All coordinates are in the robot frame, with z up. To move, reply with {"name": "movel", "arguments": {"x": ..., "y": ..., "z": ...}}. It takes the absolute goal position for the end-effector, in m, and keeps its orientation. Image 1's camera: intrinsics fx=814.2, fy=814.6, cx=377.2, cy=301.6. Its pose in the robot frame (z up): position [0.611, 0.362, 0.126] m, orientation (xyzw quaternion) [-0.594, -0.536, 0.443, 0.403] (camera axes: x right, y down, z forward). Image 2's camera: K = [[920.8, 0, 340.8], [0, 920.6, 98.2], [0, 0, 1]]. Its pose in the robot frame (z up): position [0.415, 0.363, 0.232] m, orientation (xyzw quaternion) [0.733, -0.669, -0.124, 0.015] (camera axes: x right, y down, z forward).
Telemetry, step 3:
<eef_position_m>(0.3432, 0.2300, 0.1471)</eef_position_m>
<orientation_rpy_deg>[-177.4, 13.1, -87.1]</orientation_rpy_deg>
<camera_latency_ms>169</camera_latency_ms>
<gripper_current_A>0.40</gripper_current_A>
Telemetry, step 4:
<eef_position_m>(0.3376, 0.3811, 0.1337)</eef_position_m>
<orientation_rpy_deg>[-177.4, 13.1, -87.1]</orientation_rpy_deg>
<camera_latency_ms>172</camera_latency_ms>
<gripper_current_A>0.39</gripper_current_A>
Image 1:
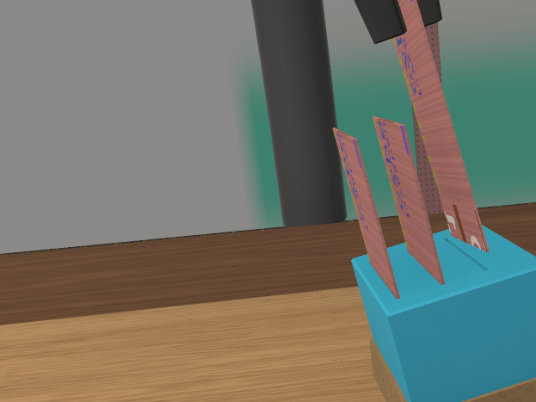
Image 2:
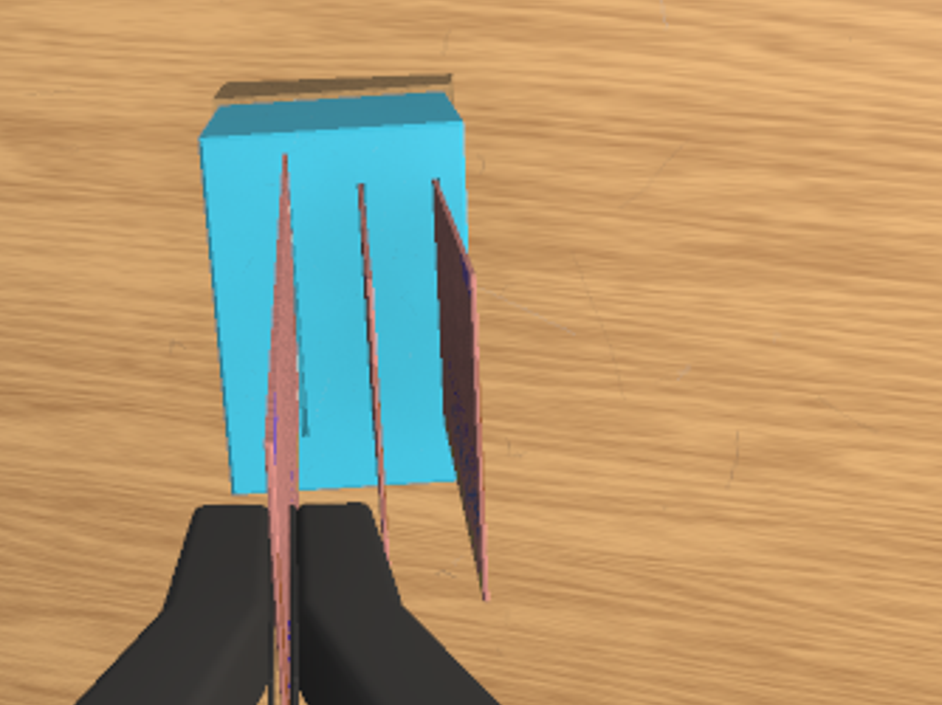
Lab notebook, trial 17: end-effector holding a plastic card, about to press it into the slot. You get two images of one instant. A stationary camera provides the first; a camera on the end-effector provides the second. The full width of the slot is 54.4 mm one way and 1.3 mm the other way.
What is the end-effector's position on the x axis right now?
0.3376
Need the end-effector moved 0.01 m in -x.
{"name": "movel", "arguments": {"x": 0.3276, "y": 0.3811, "z": 0.1337}}
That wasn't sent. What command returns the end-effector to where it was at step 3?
{"name": "movel", "arguments": {"x": 0.3432, "y": 0.2300, "z": 0.1471}}
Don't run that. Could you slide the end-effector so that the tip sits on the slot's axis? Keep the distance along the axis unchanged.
{"name": "movel", "arguments": {"x": 0.3277, "y": 0.3799, "z": 0.1337}}
